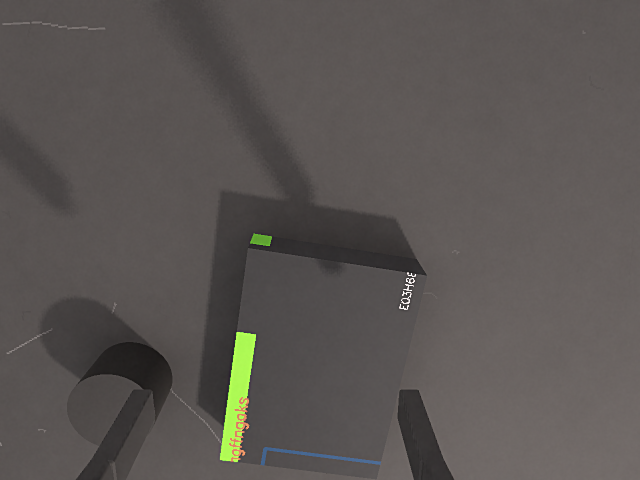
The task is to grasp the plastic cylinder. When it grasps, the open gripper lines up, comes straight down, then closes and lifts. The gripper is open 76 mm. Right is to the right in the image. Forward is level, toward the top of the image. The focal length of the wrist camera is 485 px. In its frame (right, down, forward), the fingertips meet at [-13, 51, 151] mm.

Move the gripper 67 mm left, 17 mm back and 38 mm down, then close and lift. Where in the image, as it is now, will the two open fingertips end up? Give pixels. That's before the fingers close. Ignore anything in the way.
[15, 383] and [209, 383]

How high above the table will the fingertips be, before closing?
19 mm

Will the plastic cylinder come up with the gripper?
Yes.
